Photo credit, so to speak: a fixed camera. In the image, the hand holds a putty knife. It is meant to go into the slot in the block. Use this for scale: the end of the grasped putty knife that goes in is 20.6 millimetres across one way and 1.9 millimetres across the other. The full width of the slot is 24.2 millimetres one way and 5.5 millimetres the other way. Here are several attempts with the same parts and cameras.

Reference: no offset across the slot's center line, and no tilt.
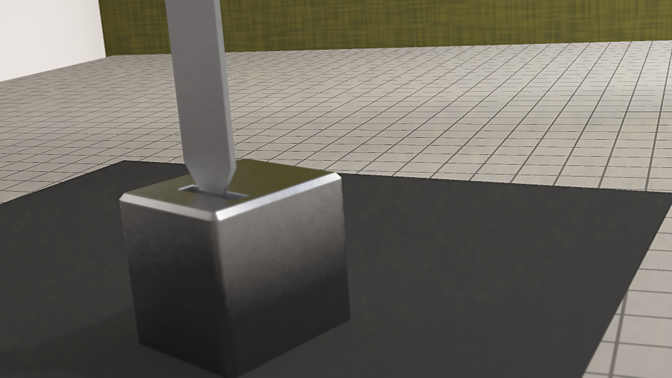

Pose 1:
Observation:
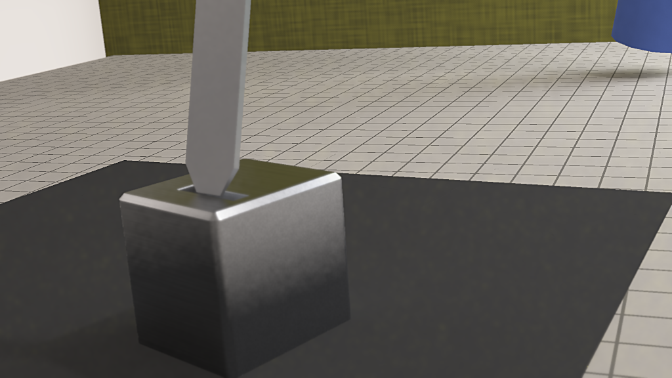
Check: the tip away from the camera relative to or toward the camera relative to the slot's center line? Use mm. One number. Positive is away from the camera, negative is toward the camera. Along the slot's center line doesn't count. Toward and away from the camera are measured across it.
-3

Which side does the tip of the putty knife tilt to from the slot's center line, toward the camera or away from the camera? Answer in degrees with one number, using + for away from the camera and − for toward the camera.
-10

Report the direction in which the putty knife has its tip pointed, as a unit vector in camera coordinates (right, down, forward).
[-0.08, 1.00, 0.06]

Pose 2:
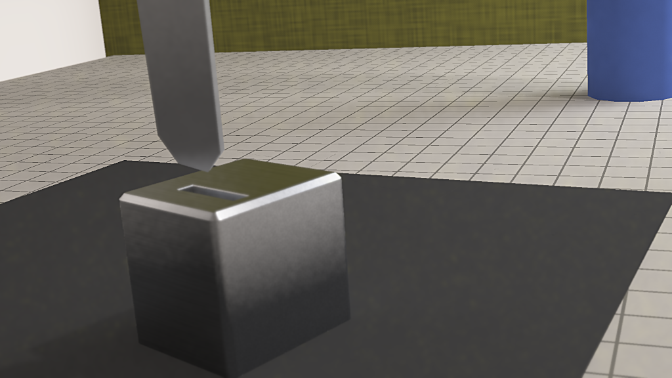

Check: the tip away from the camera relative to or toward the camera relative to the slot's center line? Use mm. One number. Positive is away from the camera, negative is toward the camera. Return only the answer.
-3

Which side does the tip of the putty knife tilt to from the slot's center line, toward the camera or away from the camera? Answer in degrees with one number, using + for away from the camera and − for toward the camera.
21

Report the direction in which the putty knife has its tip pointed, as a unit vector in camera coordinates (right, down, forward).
[0.02, 0.81, 0.58]

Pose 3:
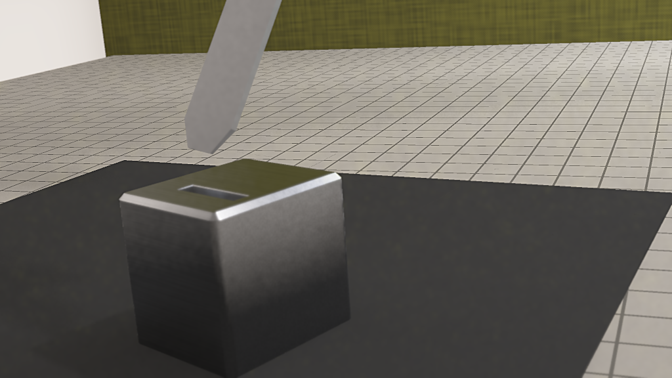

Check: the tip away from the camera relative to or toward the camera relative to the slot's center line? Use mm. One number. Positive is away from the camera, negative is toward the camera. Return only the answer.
4

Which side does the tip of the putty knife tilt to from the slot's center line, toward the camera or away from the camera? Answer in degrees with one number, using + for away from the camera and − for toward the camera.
-17

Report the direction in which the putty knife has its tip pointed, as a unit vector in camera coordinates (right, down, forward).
[-0.32, 0.94, -0.09]

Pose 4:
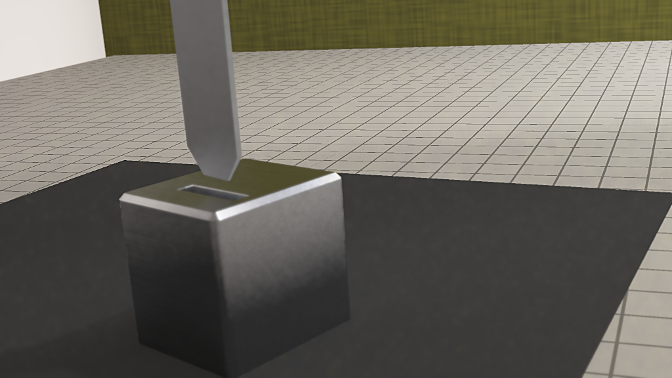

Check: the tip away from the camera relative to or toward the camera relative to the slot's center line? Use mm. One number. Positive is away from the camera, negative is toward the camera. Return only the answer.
3

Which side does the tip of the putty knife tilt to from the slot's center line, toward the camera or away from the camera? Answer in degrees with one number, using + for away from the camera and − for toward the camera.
6

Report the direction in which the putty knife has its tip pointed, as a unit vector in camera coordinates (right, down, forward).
[0.05, 0.93, 0.36]

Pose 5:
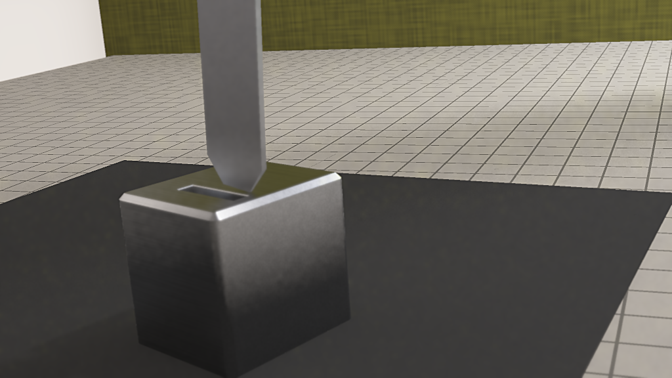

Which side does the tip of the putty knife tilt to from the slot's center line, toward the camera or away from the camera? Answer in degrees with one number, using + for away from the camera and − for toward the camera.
10

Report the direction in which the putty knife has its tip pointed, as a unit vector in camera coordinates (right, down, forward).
[0.00, 0.91, 0.41]
